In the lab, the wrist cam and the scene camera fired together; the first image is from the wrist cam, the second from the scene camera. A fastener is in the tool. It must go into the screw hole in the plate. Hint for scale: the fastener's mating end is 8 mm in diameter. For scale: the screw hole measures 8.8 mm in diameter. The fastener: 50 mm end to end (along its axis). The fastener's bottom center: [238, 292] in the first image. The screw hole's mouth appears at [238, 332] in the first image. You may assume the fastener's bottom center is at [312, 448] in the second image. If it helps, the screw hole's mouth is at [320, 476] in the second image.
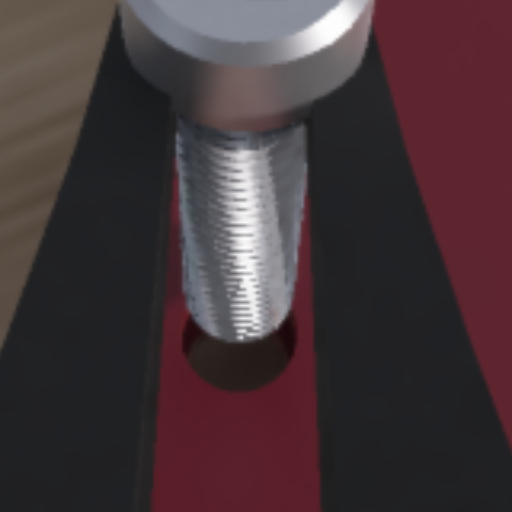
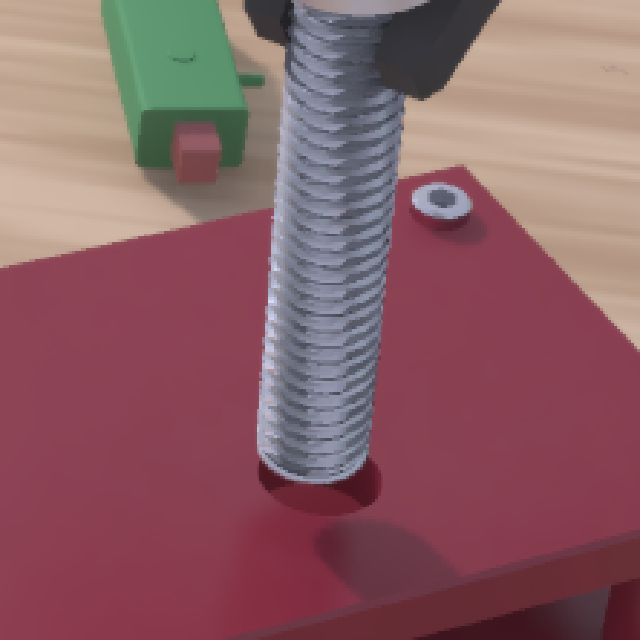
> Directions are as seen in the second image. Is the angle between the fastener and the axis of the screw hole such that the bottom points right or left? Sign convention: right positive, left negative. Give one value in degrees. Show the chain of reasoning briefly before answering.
Bottom at [312, 448]
30 mm back along its center line: [342, 109]
If it were straight, that would be at [368, 86]
The difference has a component of 21.9 px left
At about 15.63 px/mm, that's 21.9 / 15.63 = 1.4 mm
Its tail end leans asin(1.4 / 30) = 3° that way, so its bottom points right
So: +3
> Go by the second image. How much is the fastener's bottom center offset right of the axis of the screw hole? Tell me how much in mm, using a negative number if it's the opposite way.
-0.8
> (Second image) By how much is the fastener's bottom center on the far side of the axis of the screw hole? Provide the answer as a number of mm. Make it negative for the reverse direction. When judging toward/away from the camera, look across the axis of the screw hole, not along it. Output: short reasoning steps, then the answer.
Bottom at [312, 448], screw hole at [320, 476]
Gap along the axis ≈ 3.8 mm
Pushed straight in, it lands at [305, 491]
Its miss has a component of 17.5 px toward the camera
Scale that way ≈ 8.85 px/mm
Offset = 17.5 / 8.85 = 2.0 mm
So: -2.0
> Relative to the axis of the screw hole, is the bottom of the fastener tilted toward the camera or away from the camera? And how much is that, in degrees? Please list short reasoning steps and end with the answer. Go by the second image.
Bottom at [312, 448]
30 mm back along its center line: [342, 109]
If it were straight, that would be at [368, 86]
The difference has a component of 24.5 px toward the camera
At about 8.48 px/mm, that's 24.5 / 8.48 = 2.9 mm
Its tail end leans asin(2.9 / 30) = 6° that way, so its bottom points away from the camera
So: away, 6°
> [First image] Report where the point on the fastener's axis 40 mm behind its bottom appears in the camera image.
[245, 39]
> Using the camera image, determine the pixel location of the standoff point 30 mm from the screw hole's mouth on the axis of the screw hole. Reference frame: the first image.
[240, 229]
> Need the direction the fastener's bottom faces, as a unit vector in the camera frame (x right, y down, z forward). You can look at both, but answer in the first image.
[0.01, 0.52, 0.86]
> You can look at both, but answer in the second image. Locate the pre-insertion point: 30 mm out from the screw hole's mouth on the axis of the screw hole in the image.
[376, 120]
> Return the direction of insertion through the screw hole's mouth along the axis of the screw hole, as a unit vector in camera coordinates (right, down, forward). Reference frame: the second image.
[-0.05, 0.78, 0.63]
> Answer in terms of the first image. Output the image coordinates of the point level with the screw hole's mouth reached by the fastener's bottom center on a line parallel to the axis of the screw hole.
[238, 303]
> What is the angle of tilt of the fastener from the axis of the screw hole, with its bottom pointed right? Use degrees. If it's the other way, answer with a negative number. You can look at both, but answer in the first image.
0
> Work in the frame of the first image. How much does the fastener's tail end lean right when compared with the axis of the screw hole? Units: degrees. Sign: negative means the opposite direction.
0
